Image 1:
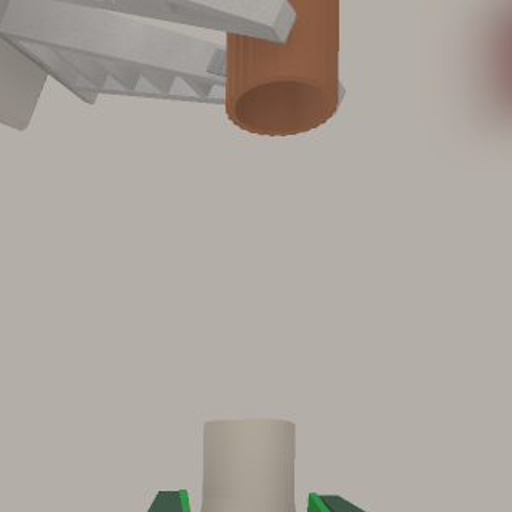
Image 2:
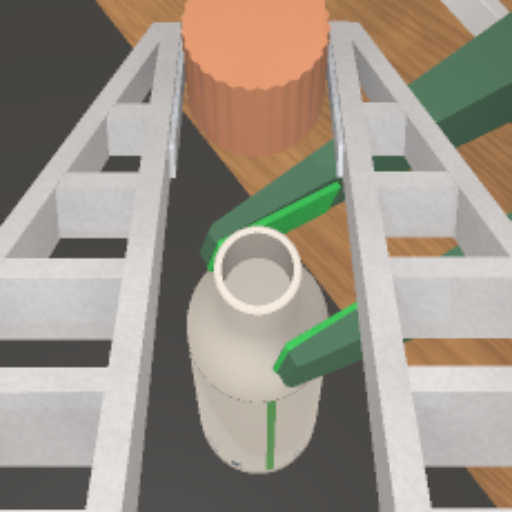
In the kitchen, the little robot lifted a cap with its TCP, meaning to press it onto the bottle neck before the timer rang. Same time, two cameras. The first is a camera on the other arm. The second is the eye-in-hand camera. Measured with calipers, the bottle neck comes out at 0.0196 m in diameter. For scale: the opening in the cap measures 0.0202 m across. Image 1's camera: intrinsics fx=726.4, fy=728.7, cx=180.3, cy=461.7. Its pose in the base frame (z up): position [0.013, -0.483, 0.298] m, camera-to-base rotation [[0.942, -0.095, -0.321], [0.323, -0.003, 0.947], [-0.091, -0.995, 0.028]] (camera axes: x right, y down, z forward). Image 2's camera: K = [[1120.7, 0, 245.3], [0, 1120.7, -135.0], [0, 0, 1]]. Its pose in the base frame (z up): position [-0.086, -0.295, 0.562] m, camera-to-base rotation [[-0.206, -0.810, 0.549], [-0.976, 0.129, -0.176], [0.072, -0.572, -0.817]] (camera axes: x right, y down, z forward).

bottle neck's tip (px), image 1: (249, 423)
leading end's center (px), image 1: (281, 108)
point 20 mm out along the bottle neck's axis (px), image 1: (250, 331)
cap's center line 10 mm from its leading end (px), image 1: (281, 63)
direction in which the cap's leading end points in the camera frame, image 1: [-0.02, 1.00, -0.06]
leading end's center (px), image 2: (255, 93)
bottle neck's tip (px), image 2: (257, 268)
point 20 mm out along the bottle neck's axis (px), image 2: (257, 234)
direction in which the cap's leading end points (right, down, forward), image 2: [0.01, 0.63, 0.77]
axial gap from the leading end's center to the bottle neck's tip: 67.9 mm
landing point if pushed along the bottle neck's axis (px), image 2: (256, 238)
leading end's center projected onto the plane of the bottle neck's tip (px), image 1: (278, 421)

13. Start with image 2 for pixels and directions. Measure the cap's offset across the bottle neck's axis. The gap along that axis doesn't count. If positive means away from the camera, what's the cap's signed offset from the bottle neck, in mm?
+6.8 mm

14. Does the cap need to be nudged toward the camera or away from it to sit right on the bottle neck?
Toward it

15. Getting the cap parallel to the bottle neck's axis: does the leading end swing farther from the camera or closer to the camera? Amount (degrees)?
0°
